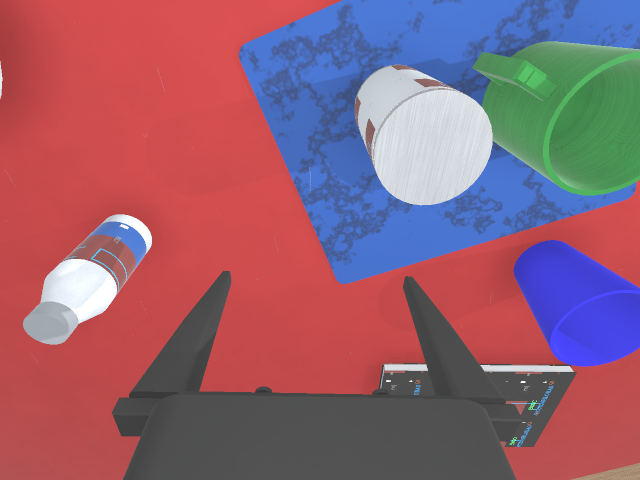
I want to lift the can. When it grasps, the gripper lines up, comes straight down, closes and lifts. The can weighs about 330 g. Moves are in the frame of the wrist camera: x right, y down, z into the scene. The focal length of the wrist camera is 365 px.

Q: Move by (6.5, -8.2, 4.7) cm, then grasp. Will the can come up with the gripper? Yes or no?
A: Yes

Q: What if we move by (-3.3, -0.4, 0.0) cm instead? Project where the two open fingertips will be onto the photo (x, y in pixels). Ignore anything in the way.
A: (162, 267) and (336, 272)

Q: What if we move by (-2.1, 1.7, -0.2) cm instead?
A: (186, 312) and (362, 316)
